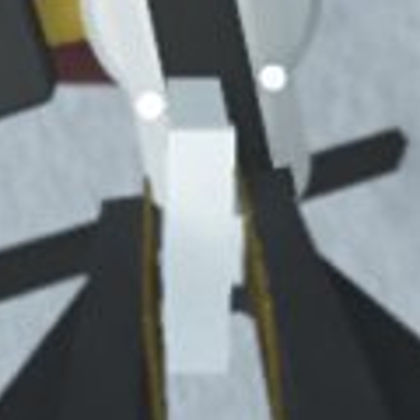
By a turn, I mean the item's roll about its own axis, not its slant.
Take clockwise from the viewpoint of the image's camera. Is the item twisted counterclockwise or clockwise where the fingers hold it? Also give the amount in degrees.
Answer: Clockwise, 7°
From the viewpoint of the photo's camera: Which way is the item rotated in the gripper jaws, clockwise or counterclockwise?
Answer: Clockwise
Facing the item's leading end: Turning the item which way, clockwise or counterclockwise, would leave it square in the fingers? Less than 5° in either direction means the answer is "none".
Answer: Clockwise
